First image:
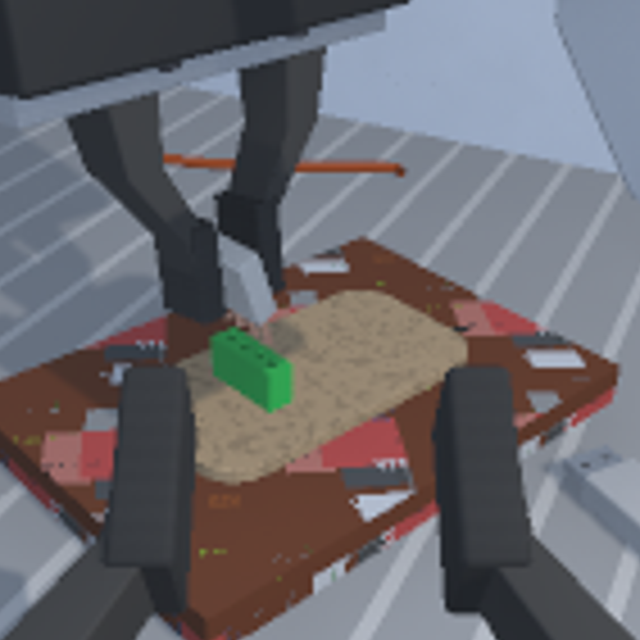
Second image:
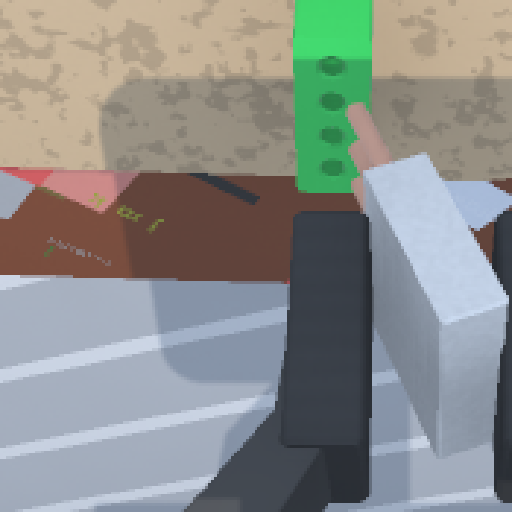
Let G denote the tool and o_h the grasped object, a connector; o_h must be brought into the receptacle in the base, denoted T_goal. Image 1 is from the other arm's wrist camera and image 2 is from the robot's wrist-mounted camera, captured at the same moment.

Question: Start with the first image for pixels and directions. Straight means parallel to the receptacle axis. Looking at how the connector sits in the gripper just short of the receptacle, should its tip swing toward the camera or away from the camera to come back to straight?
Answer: Its tip should swing 16.1° toward the camera.
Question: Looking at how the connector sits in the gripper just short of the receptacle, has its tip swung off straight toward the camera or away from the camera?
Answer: Its tip has swung 16.1° away from the camera.
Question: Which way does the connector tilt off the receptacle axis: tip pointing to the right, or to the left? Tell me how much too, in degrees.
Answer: 14.7 degrees right
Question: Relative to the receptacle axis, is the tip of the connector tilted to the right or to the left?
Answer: Right
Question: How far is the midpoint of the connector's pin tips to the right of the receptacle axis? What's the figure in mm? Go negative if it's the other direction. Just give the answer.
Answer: -1.0
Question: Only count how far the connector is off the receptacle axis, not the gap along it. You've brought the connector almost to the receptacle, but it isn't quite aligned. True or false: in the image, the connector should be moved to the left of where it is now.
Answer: False
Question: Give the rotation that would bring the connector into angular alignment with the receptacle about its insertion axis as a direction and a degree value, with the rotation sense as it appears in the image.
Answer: clockwise 2.6 deg
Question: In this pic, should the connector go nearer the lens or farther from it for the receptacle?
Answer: Farther
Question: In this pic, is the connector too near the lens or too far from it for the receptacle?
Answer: Too near
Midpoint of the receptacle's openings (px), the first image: (251,350)
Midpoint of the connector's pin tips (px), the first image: (248,329)
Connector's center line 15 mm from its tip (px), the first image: (232,286)
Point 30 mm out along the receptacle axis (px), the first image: (252,242)
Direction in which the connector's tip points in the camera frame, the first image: [0.21, 0.61, 0.76]
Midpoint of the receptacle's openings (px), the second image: (332,120)
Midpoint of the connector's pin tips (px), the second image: (358,166)
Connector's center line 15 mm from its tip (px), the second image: (413,272)
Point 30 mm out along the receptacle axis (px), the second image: (318,354)
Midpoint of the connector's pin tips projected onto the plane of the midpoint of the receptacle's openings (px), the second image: (361,107)
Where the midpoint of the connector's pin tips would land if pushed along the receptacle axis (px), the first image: (248,358)
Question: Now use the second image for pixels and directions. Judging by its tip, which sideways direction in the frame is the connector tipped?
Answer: Left
